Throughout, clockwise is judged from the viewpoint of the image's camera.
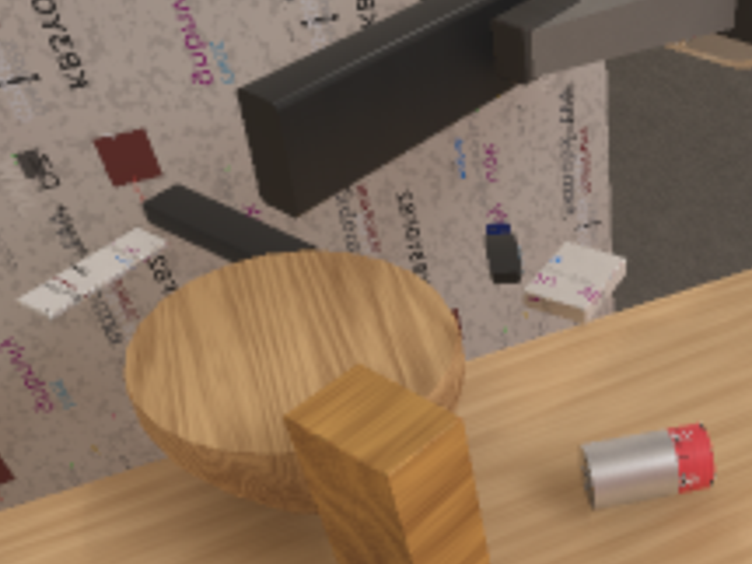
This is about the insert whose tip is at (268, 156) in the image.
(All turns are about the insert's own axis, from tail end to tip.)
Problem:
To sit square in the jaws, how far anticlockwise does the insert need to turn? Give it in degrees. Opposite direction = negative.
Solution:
+5
